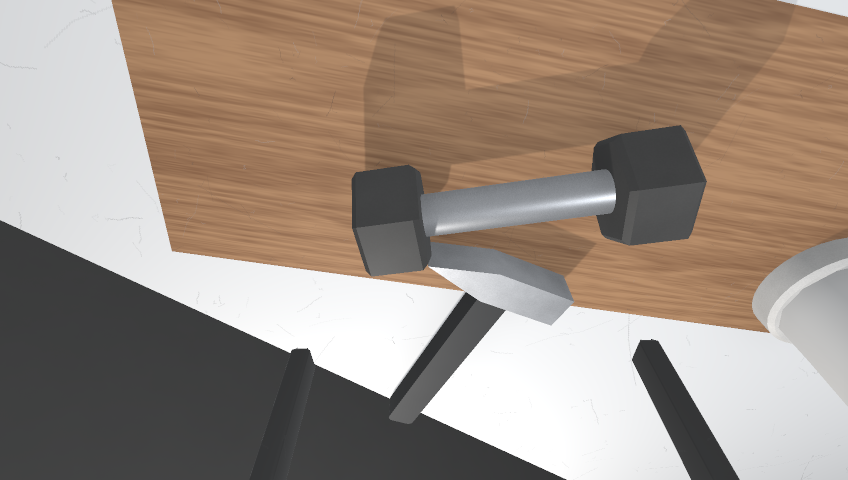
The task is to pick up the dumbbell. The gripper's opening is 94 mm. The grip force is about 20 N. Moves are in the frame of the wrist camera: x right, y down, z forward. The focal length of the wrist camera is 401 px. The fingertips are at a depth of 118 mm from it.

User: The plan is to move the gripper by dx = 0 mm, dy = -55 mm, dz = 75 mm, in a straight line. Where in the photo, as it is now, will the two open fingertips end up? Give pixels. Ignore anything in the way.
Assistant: (356, 196) and (552, 189)

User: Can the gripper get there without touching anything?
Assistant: Yes
